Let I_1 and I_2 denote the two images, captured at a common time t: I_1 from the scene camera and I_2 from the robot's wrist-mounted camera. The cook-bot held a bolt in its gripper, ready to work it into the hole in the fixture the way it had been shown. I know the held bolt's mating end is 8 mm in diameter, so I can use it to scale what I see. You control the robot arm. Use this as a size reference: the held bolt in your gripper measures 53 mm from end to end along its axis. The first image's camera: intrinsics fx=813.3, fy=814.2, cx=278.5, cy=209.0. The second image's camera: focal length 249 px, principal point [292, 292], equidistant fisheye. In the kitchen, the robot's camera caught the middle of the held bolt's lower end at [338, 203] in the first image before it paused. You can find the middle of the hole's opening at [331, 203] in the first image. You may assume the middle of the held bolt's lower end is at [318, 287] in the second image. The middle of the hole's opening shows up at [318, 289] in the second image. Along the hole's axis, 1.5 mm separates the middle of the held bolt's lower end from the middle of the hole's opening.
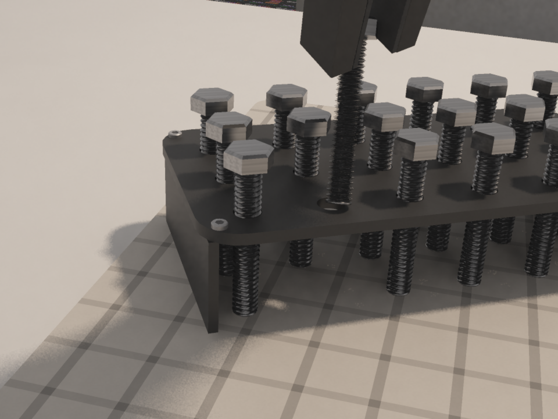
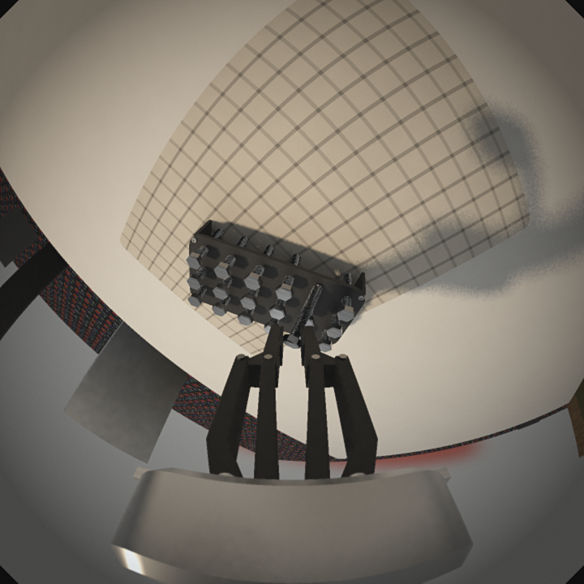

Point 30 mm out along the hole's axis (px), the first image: [338, 106]
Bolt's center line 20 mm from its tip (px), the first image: [345, 134]
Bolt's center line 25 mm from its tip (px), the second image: [306, 312]
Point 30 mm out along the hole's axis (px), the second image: [313, 315]
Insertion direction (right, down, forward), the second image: [0.20, -0.64, 0.74]
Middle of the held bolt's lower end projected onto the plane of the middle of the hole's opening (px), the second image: [318, 286]
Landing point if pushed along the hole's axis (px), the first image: [338, 208]
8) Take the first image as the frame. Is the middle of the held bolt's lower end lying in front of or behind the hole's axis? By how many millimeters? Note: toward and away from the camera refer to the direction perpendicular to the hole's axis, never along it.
In front, 2.6 mm
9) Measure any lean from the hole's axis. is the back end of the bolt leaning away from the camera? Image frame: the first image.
yes
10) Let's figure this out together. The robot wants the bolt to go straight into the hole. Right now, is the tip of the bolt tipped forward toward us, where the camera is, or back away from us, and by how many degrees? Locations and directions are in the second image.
Forward toward us, 18.2 degrees.
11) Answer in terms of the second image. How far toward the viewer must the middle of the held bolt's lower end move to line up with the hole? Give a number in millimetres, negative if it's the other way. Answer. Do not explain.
-3.4
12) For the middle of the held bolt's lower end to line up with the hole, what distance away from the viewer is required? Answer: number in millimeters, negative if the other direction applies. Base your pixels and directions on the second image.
3.4
